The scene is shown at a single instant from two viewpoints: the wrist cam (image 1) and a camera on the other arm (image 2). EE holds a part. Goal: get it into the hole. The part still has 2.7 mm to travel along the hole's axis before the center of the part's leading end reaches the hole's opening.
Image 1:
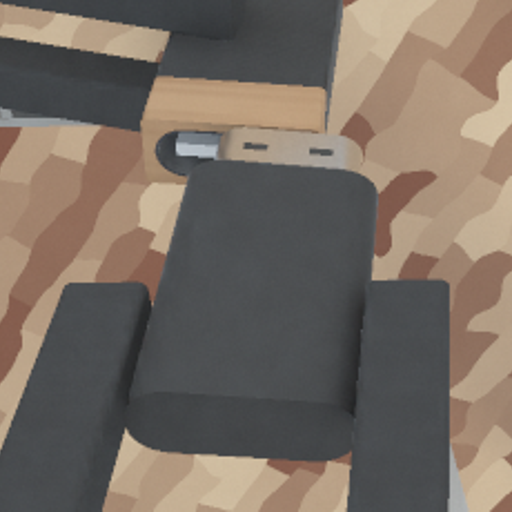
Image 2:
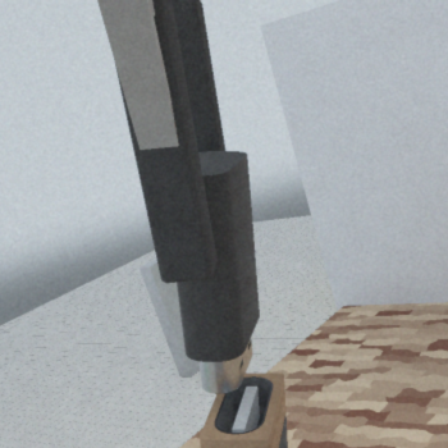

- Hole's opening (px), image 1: (231, 156)
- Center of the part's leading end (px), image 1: (291, 150)
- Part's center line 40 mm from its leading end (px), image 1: (247, 397)
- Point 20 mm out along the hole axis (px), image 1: (206, 264)
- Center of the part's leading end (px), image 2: (228, 370)
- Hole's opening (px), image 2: (245, 403)
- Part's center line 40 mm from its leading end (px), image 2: (210, 182)
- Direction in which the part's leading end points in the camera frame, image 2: [0.01, 0.92, 0.39]
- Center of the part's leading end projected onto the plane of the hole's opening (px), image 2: (229, 381)
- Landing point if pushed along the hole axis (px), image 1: (293, 136)
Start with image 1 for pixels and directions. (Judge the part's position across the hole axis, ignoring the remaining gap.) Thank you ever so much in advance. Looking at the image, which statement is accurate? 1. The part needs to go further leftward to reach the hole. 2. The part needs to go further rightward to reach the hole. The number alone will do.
1
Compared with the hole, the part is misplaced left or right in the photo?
Right
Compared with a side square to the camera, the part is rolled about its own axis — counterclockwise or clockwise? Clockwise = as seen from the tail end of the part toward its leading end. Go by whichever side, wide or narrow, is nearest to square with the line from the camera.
Counterclockwise
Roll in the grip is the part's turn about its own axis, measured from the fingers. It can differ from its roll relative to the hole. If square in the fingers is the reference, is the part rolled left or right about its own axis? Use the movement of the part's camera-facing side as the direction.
Right
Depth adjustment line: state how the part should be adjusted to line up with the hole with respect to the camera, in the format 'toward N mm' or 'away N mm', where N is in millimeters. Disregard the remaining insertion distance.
away 6.1 mm
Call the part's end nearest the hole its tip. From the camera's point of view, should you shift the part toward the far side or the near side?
The far side
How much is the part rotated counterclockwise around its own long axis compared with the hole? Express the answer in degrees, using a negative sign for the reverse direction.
-1.5
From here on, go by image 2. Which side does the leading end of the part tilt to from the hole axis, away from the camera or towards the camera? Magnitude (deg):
0.0 deg
